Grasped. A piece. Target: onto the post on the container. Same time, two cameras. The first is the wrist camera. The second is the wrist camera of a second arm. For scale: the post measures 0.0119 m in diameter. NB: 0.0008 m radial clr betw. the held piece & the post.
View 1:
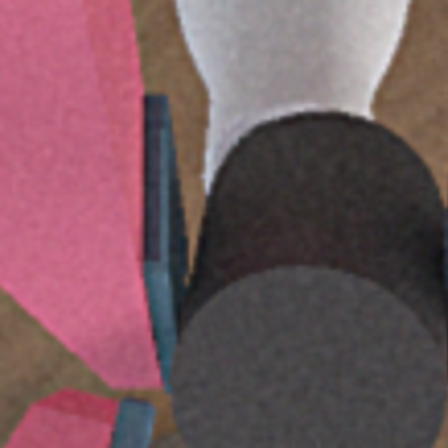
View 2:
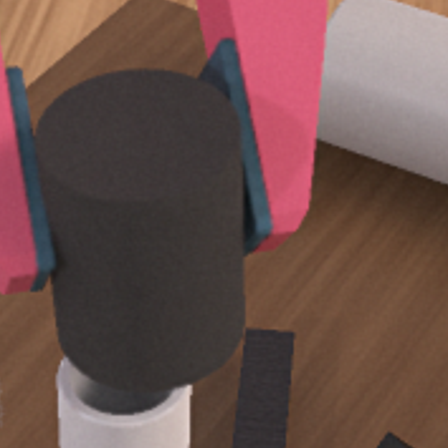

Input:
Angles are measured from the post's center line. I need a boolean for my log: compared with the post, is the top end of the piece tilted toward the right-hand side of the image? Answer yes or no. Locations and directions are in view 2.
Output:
no

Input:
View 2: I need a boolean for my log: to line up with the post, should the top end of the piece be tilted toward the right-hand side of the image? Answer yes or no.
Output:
yes

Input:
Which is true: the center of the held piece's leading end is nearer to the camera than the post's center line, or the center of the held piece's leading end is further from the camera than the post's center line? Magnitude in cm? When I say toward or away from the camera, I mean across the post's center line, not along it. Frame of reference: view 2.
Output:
0.03 cm further

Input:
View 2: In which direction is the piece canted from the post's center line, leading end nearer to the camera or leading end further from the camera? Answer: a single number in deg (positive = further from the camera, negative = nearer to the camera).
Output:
1

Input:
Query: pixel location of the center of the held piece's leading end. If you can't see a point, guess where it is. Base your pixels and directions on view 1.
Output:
[325, 227]

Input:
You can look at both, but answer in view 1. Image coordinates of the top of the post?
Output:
[289, 185]

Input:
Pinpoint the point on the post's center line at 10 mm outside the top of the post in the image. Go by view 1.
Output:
[289, 250]

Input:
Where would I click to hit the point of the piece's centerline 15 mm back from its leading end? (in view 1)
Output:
[314, 336]

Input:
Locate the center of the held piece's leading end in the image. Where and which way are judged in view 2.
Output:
[151, 323]

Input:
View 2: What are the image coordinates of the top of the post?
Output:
[124, 374]

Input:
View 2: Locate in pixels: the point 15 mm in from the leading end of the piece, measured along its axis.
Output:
[142, 197]

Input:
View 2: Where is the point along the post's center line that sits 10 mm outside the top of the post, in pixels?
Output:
[123, 294]

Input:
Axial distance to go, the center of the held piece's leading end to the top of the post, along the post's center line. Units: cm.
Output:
0.61 cm

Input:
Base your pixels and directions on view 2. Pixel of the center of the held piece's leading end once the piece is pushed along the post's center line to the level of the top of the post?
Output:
[151, 371]

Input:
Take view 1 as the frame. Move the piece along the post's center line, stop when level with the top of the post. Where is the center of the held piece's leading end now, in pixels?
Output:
[324, 188]

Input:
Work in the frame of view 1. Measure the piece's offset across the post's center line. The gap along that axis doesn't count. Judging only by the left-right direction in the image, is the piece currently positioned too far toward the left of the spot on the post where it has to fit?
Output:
No

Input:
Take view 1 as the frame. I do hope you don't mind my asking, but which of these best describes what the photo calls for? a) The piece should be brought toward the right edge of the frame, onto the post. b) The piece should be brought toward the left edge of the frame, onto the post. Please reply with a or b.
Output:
b
